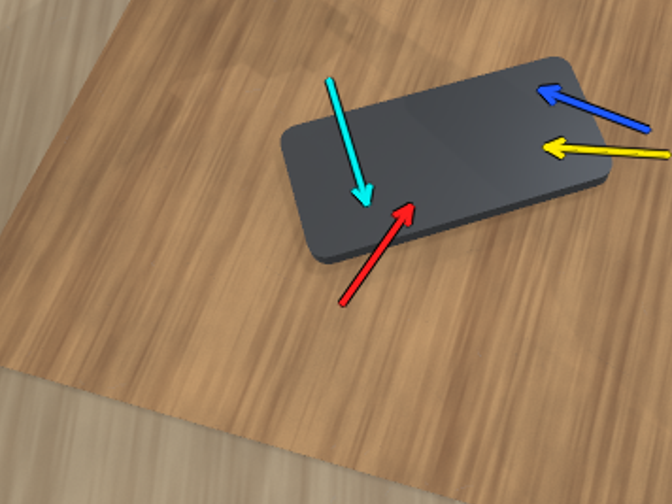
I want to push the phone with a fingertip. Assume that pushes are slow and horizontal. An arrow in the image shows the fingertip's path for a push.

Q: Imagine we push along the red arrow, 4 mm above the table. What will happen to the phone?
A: It slides, and turns clockwise by about 15° (seen from above).
